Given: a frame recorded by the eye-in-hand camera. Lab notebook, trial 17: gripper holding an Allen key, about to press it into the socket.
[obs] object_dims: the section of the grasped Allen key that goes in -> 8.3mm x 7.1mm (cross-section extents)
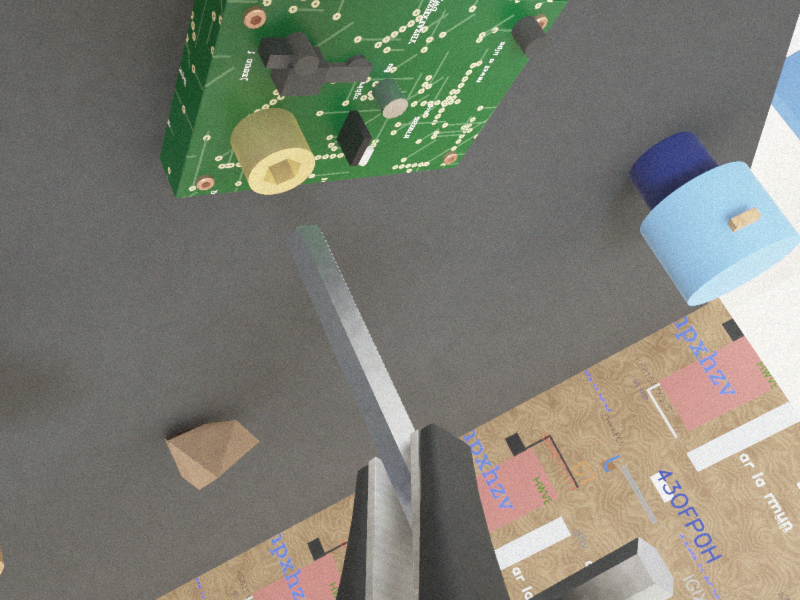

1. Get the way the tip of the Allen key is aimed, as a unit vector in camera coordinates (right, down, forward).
[-0.40, -0.79, 0.46]
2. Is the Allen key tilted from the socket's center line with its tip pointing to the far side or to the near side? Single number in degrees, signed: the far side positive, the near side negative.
7
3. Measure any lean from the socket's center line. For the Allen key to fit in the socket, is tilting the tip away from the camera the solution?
No
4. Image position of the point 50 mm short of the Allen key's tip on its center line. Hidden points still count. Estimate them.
(404, 456)
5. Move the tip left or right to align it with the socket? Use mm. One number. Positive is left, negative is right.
-1.6
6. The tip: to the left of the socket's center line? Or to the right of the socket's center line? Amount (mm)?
left, 1.6 mm
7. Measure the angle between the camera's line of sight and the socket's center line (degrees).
57°
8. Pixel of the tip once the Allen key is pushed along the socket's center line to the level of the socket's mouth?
(274, 172)
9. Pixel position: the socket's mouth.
(282, 172)
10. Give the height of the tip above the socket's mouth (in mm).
16.3 mm
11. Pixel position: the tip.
(303, 235)
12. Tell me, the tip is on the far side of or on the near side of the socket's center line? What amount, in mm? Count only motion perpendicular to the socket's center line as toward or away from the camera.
near side, 1.1 mm
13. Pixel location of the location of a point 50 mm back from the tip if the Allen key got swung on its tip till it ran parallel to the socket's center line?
(409, 463)
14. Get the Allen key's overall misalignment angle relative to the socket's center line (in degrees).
7°
